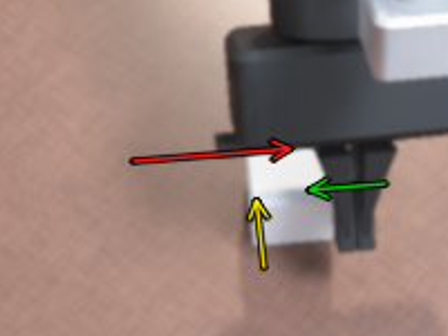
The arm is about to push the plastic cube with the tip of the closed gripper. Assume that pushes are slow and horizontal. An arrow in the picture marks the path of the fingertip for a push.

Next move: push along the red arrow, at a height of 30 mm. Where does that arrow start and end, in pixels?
From [133, 161] to [290, 148]

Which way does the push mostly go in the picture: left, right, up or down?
right

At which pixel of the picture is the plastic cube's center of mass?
[289, 188]

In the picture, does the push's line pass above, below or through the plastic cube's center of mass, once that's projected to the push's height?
Above it

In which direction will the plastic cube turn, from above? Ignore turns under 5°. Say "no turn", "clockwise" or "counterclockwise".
clockwise
